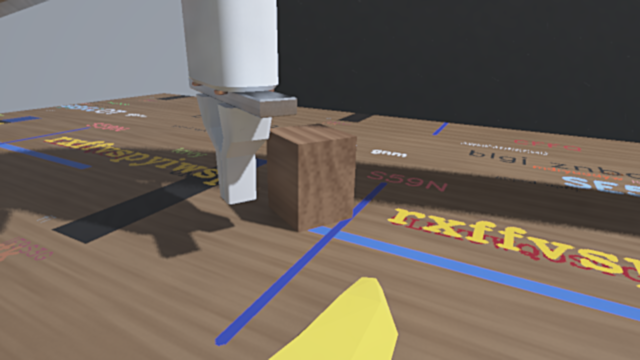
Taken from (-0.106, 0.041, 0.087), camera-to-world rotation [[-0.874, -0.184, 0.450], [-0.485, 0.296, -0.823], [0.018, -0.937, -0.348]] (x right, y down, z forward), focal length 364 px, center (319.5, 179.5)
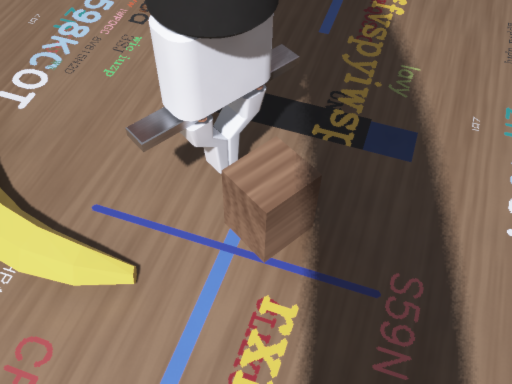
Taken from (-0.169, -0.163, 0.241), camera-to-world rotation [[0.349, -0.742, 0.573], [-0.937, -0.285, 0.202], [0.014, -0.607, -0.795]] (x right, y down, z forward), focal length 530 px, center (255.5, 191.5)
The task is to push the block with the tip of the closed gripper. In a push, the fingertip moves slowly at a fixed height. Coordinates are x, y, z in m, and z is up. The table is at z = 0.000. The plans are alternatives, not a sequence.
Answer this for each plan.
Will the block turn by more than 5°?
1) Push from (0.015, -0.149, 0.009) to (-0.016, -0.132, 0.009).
Yes.
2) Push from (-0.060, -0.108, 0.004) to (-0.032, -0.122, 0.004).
Yes.
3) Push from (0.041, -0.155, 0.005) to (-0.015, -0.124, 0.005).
Yes.
